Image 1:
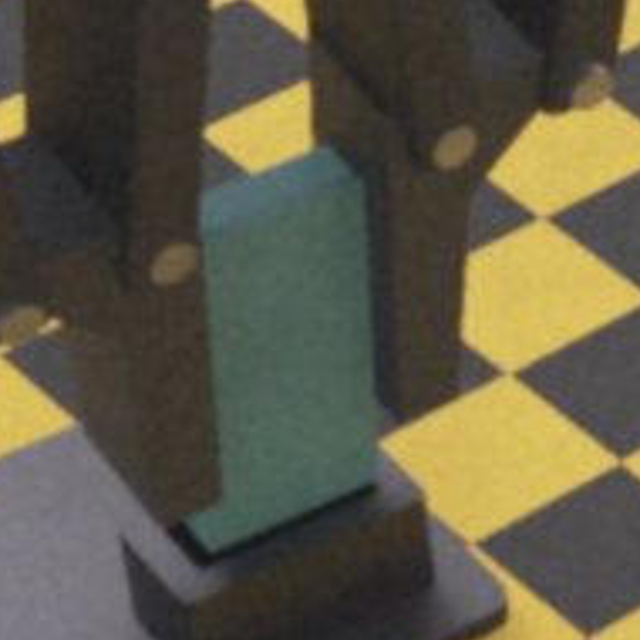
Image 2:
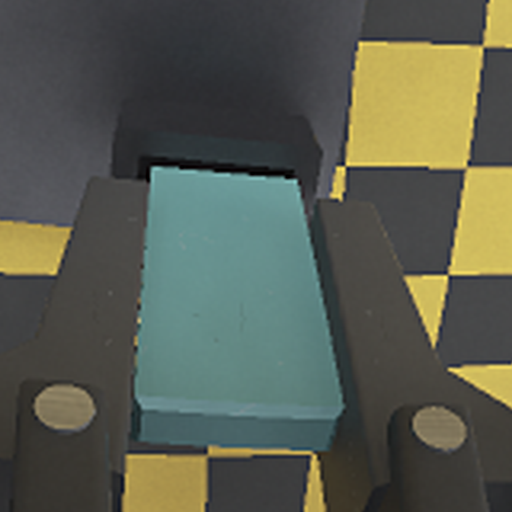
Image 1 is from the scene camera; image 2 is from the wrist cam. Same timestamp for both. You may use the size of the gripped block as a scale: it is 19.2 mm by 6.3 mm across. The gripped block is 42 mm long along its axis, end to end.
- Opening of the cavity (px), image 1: (272, 510)
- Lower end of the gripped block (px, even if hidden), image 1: (280, 501)
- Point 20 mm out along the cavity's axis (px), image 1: (248, 356)
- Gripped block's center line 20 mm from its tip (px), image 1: (269, 360)
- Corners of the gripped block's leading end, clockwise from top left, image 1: (191, 521), (344, 455), (367, 482), (214, 549)
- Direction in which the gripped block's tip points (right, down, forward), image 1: [-0.11, 0.66, 0.74]
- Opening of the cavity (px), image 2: (213, 188)
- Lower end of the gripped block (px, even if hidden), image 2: (221, 189)
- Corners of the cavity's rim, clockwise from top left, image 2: (138, 154), (294, 169), (285, 221), (134, 207)
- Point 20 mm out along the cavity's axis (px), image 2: (219, 264)
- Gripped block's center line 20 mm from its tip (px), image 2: (227, 282)
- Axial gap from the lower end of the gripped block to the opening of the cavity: 0.5 mm
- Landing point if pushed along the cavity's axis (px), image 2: (221, 188)
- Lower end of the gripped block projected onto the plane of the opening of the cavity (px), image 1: (280, 505)

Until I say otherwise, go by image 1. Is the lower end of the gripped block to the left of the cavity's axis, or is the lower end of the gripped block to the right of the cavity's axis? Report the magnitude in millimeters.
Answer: 0.9 mm right

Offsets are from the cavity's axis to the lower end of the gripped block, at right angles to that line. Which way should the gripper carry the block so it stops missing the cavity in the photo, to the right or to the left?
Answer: It should carry it to the left.

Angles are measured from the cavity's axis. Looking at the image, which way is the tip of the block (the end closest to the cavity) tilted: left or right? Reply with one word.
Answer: left

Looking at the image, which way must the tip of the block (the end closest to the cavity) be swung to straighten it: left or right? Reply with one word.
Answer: right

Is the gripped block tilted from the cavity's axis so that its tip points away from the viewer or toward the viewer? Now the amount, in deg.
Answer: 6° away

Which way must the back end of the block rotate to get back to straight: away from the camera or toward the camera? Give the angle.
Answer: Away from the camera, 6°
